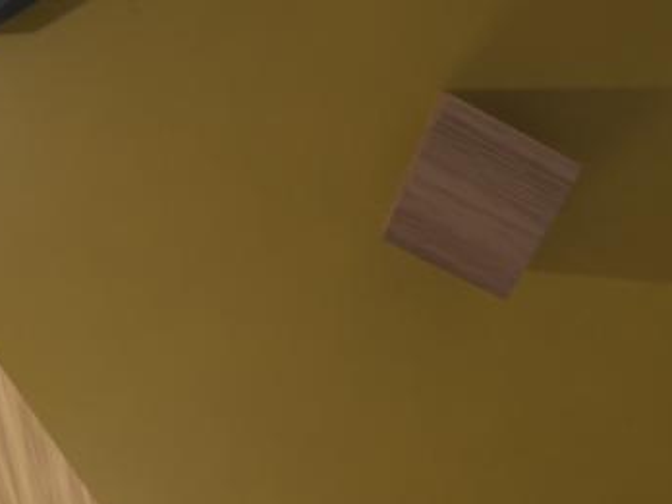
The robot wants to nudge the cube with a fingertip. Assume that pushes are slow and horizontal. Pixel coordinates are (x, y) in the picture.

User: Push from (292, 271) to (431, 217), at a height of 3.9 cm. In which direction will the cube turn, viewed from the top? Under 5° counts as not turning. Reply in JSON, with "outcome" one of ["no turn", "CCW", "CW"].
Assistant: {"outcome": "no turn"}
